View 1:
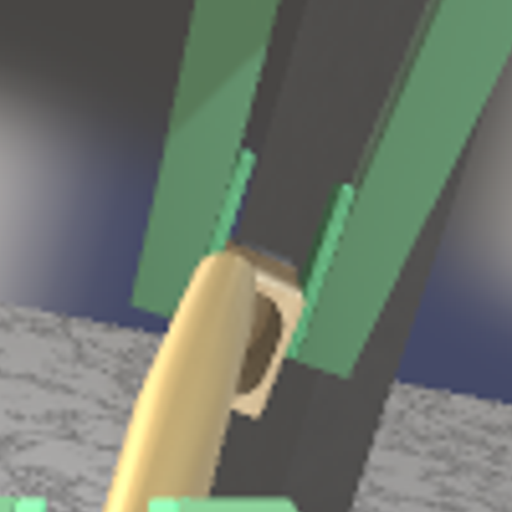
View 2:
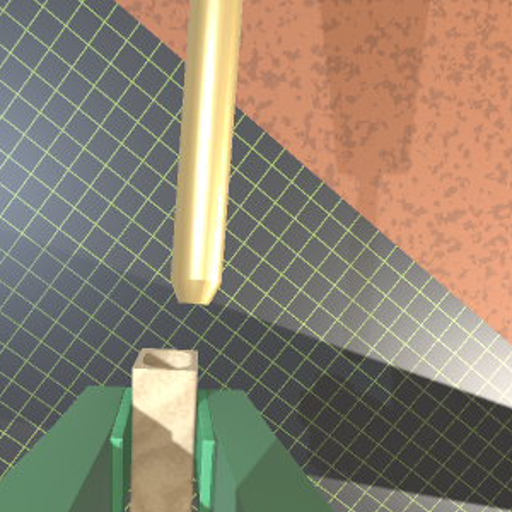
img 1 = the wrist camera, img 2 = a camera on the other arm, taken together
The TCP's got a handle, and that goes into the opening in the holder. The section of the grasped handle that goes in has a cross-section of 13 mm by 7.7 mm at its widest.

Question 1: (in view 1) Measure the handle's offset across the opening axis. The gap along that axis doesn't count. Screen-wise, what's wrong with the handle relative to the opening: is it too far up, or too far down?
It's too far up on the screen.
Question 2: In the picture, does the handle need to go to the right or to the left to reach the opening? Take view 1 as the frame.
It needs to go to the right.
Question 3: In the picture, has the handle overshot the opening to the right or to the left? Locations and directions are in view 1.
It has overshot to the left.
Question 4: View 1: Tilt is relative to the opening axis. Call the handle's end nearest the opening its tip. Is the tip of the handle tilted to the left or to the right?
The tip is tilted to the right.
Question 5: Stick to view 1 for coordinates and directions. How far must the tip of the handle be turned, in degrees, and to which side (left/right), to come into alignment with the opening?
4 degrees, left
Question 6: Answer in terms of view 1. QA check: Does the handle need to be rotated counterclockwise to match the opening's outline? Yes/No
No
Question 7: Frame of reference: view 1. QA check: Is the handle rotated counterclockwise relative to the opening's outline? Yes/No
Yes
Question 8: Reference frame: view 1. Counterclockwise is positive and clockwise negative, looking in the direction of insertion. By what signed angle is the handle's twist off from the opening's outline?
+16°
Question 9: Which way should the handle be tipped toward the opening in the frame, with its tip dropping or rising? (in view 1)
dropping
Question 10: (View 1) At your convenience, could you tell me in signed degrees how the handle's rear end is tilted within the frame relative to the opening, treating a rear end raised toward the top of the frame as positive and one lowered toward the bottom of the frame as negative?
-7°
